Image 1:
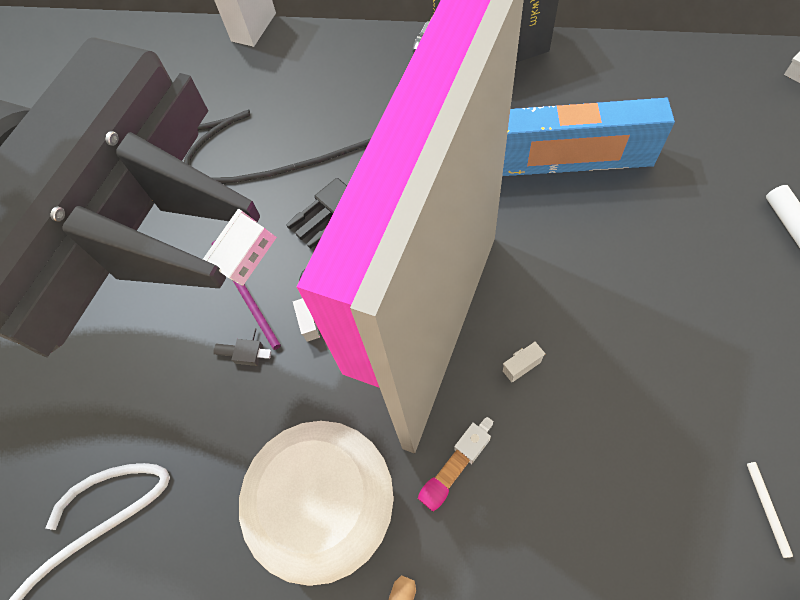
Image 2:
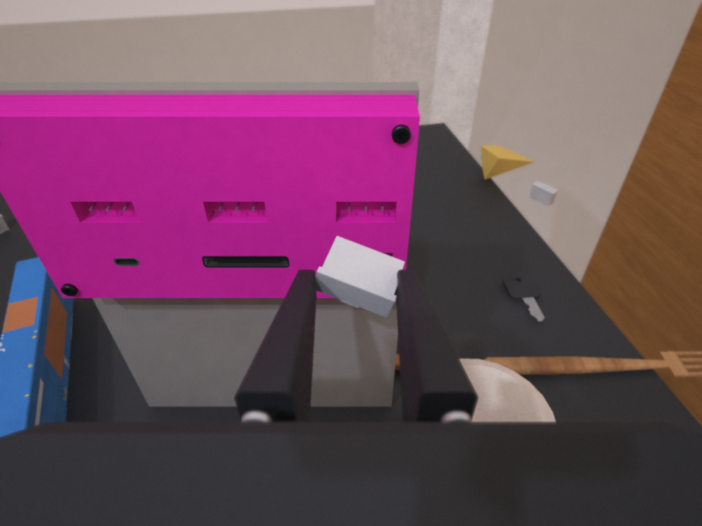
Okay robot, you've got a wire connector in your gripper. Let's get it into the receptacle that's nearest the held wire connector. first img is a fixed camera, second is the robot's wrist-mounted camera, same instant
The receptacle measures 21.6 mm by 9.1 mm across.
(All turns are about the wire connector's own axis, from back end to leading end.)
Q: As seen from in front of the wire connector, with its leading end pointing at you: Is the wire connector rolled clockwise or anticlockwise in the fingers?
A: Anticlockwise
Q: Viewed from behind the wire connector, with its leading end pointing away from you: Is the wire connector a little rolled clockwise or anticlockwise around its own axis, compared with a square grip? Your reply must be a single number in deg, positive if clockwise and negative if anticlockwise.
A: 12
